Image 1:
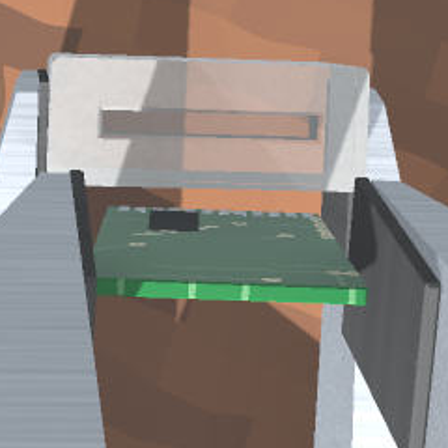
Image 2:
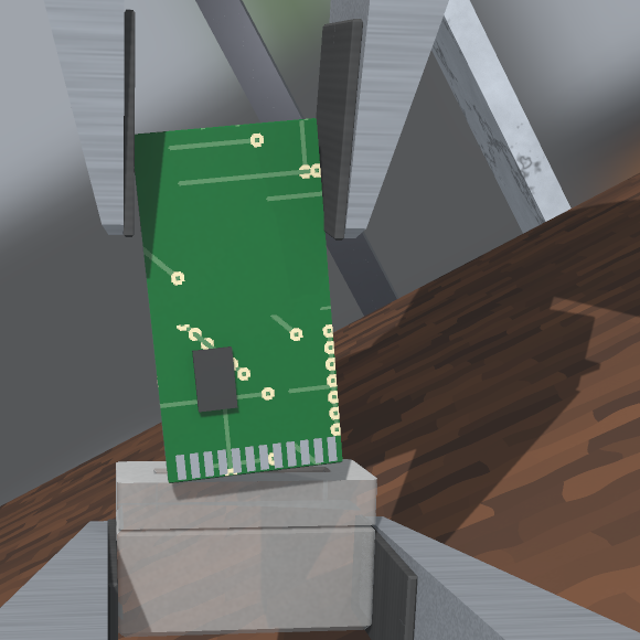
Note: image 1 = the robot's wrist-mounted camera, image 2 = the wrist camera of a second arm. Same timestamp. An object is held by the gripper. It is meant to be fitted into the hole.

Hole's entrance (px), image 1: [211, 125]
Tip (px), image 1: [212, 216]
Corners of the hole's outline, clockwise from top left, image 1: [102, 109], [318, 116], [318, 140], [101, 134]
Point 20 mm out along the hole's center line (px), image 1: [235, 138]
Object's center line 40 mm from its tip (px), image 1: [222, 274]
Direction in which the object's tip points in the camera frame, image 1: [-0.01, -0.01, 1.00]
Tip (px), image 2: [255, 471]
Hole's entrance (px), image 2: [242, 470]
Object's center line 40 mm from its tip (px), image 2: [229, 190]
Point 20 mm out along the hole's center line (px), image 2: [244, 342]
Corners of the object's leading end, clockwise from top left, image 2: [168, 481], [339, 460], [342, 462], [168, 484]
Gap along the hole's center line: 2.1 mm
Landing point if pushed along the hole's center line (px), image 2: [255, 486]
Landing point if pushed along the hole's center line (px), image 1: [210, 213]
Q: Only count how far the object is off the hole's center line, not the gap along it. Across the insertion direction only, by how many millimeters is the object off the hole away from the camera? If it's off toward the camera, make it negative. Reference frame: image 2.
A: -10.7 mm
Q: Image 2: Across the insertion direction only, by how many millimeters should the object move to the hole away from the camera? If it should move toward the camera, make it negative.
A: +10.7 mm
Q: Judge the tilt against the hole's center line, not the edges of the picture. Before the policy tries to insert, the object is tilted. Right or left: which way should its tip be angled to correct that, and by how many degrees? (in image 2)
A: Left, 6 degrees
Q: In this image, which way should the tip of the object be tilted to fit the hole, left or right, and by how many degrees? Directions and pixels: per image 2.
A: Left, 6 degrees
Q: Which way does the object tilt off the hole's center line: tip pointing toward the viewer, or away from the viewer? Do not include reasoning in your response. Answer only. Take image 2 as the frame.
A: Away
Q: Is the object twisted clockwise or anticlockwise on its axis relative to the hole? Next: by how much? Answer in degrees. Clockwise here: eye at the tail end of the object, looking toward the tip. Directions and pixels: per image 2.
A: 0 deg
